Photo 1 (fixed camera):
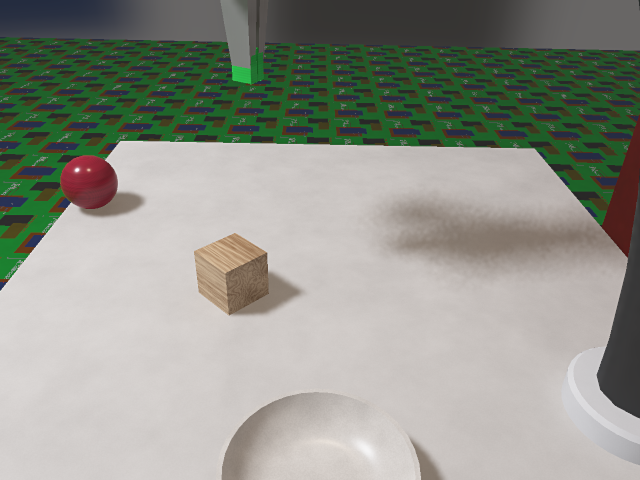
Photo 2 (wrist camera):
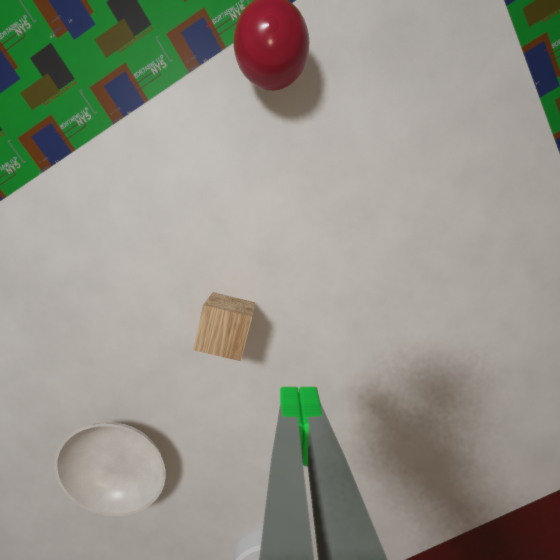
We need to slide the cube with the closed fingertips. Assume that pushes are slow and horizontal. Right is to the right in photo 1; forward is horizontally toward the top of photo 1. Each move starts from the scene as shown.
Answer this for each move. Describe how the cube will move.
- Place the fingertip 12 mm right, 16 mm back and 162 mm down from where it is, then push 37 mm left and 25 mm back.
It slides, and turns counterclockwise by about 35° (seen from above).
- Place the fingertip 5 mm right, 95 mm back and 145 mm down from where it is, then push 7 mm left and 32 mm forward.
It slides, and turns counterclockwise by about 15° (seen from above).
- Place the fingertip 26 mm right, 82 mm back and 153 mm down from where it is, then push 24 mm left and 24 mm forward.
It slides, and turns counterclockwise by about 20° (seen from above).
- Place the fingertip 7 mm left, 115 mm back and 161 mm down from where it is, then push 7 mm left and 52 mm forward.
It slides, and turns clockwise by about 15° (seen from above).
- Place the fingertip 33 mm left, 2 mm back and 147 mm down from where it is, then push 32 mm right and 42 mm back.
It slides, and turns clockwise by about 40° (seen from above).
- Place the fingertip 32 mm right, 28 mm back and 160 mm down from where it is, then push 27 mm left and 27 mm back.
It slides, and turns clockwise by about 10° (seen from above).
